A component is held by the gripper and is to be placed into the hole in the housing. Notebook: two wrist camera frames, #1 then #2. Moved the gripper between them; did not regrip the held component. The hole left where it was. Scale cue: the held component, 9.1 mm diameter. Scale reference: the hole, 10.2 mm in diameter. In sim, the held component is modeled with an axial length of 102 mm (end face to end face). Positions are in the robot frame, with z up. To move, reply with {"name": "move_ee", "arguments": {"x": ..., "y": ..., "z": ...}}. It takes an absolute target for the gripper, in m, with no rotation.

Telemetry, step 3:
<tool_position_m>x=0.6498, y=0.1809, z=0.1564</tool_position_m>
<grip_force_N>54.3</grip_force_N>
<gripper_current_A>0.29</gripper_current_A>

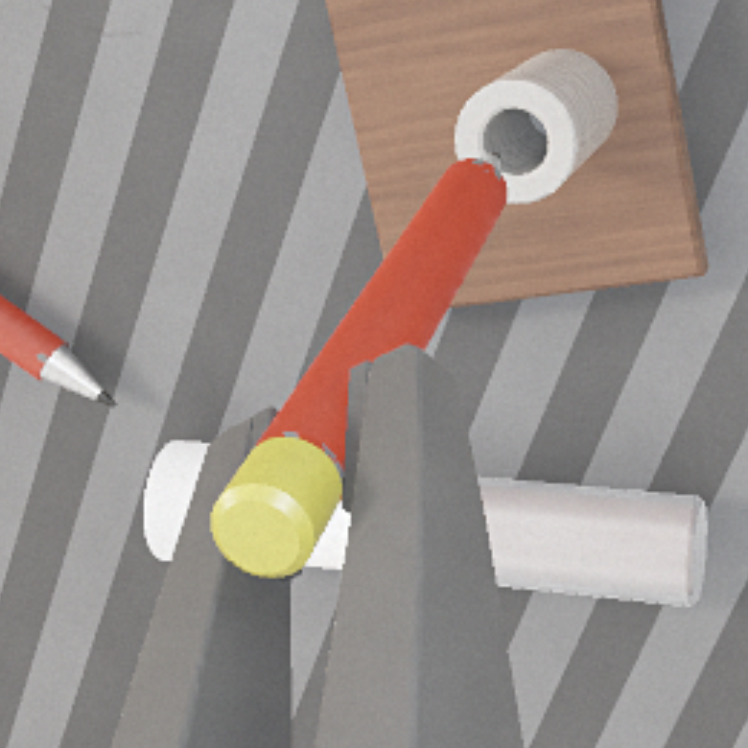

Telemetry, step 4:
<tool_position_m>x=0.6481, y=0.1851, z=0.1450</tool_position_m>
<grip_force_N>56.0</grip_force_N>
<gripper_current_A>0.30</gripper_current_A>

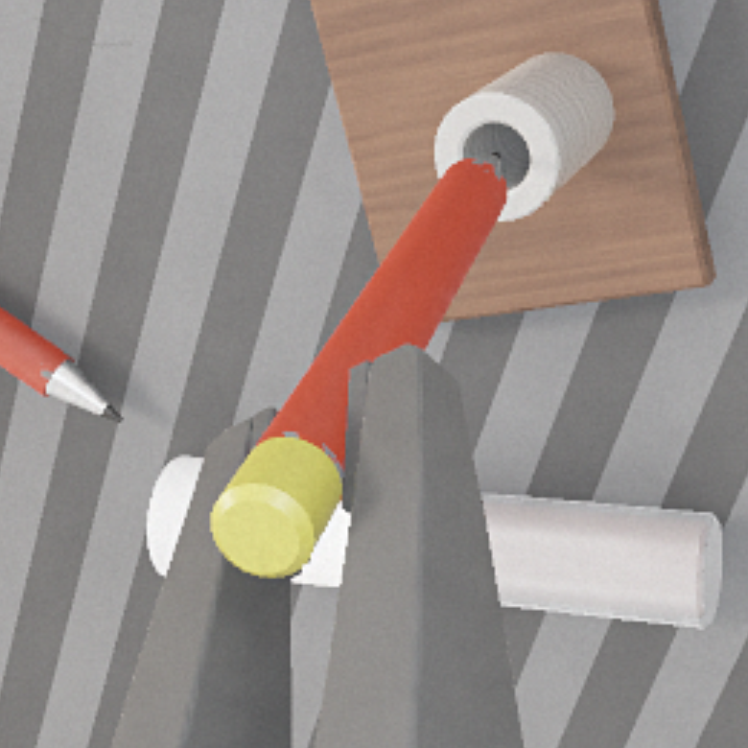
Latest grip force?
56.0 N
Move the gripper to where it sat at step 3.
{"name": "move_ee", "arguments": {"x": 0.6498, "y": 0.1809, "z": 0.1564}}
